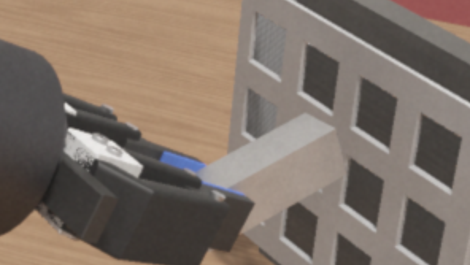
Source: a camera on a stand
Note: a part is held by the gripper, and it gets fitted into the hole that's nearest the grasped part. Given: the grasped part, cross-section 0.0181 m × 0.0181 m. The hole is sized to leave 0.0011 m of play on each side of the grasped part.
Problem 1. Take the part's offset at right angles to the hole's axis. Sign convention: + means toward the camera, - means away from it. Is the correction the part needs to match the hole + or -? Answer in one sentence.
The correction is -.
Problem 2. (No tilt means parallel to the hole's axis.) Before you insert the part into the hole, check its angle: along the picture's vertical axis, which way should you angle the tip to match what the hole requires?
Down
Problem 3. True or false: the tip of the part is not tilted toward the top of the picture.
False
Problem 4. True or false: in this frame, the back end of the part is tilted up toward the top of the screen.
False
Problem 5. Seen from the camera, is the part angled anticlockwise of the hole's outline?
Yes
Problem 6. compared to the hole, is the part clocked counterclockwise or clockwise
counterclockwise
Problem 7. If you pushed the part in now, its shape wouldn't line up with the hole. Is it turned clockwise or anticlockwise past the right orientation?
It's turned anticlockwise past it.
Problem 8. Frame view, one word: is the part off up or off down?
down
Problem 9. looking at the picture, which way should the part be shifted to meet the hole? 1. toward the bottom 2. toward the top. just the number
2
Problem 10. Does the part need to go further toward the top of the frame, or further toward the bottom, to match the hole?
Further toward the top
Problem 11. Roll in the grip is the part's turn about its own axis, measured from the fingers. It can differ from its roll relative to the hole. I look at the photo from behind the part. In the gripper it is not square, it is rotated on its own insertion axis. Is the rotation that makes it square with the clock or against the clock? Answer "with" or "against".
with
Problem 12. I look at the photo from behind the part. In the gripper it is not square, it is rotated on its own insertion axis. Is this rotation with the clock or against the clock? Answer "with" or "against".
against
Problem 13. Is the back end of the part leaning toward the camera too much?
No
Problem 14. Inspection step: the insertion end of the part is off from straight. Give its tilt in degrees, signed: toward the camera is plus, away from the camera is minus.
11.0°
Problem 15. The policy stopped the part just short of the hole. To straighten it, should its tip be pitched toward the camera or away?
Its tip should be pitched away from the camera.
